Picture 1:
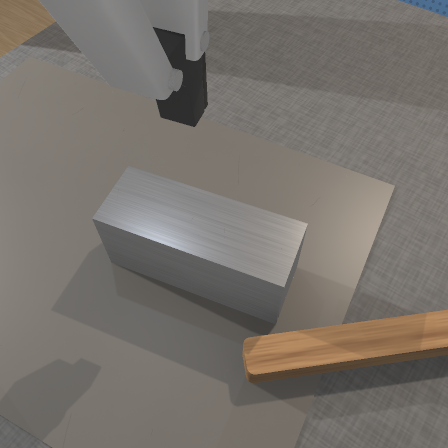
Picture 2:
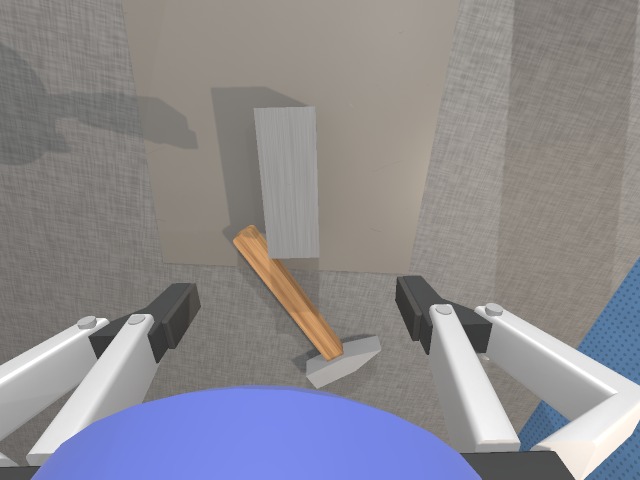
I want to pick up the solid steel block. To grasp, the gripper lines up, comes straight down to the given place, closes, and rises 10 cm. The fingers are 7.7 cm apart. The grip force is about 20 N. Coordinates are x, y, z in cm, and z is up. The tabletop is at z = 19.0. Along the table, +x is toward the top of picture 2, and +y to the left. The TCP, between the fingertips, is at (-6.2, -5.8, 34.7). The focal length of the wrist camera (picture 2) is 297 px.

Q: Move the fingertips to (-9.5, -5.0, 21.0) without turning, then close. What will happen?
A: It swings in the fingers, since they grip too far from its center of mass.

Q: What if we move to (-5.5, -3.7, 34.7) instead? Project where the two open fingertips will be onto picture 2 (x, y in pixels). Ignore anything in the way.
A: (141, 279) and (342, 272)

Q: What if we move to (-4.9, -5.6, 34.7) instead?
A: (189, 266) and (394, 259)

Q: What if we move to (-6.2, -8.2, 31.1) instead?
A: (272, 255) and (425, 250)

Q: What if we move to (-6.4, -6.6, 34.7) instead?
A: (220, 300) and (415, 293)

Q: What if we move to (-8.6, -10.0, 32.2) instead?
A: (308, 309) and (463, 304)

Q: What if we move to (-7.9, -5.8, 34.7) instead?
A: (205, 330) and (391, 324)
